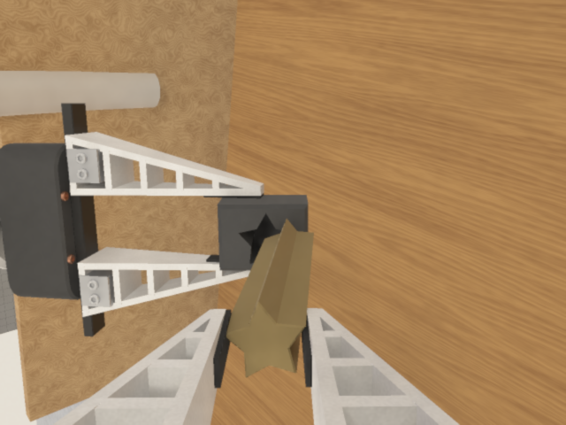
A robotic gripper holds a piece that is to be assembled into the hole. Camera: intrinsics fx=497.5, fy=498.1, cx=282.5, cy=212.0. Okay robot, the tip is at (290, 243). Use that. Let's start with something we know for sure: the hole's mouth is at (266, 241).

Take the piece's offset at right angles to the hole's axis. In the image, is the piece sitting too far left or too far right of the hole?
Right

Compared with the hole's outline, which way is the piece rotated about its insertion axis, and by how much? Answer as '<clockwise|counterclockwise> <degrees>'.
counterclockwise 8.1

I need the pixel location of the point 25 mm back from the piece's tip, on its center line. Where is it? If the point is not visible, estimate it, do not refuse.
(286, 259)

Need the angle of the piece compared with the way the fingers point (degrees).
5.0

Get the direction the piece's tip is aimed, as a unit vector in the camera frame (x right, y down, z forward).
[0.08, -0.21, 0.97]

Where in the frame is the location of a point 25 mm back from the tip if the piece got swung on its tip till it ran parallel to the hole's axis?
(290, 259)

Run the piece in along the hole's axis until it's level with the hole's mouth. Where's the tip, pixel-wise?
(290, 241)
